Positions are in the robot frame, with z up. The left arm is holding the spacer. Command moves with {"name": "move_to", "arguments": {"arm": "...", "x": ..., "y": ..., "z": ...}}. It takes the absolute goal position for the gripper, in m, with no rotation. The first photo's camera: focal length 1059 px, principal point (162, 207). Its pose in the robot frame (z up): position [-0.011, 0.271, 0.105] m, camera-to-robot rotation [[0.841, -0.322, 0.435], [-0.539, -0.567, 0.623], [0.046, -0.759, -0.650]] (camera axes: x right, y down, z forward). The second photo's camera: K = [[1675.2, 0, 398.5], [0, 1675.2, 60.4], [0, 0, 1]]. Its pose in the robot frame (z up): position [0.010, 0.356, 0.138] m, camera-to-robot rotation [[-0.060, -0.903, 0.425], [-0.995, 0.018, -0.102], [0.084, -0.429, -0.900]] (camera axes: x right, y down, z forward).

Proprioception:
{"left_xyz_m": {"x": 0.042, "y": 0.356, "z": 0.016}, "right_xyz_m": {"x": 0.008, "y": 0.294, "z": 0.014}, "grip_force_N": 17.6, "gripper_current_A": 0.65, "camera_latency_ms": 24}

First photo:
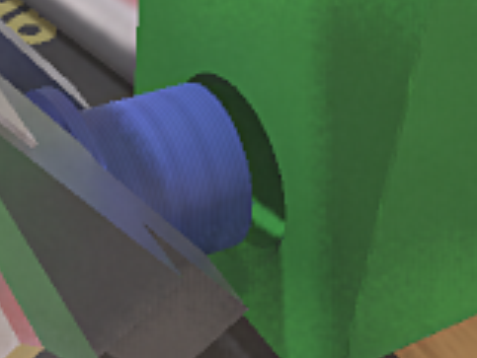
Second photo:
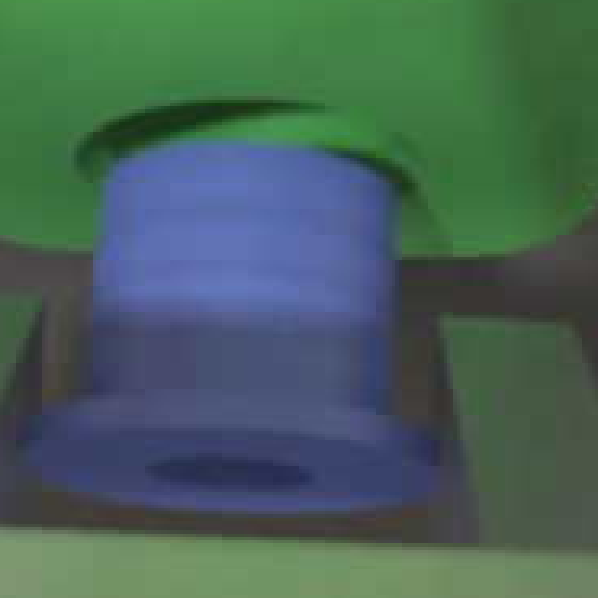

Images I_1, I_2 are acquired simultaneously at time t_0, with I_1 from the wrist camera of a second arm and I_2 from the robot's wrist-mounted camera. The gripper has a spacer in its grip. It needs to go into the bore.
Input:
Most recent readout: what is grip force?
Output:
17.6 N
